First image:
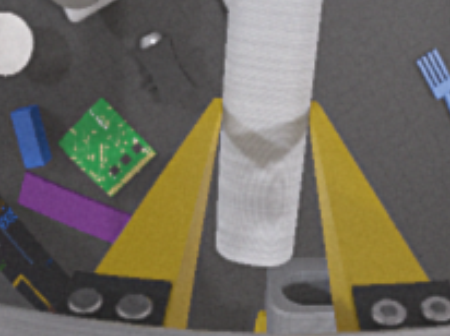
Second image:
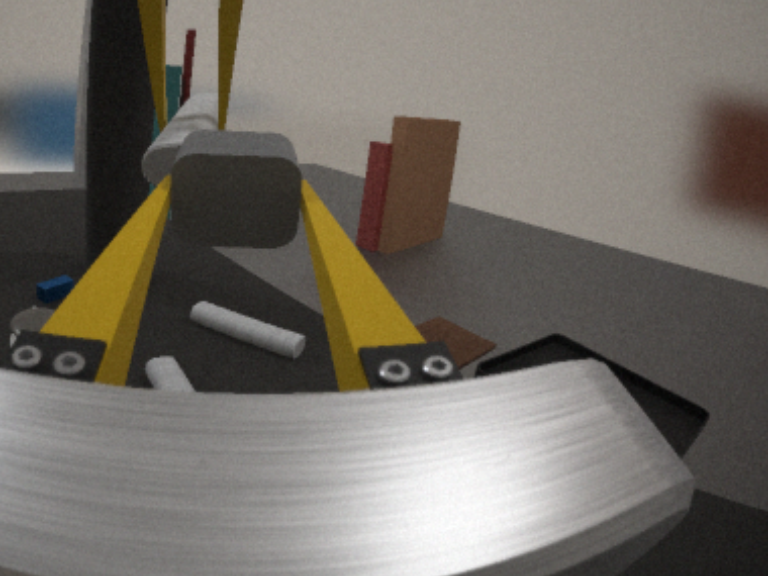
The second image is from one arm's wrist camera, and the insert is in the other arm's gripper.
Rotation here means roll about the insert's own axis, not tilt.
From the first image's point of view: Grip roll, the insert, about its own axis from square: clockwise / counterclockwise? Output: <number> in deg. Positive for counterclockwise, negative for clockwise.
-9
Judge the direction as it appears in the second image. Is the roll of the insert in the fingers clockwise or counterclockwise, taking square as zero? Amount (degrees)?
Counterclockwise, 9 degrees
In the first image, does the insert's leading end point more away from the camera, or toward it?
Away
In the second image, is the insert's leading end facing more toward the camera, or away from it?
Toward
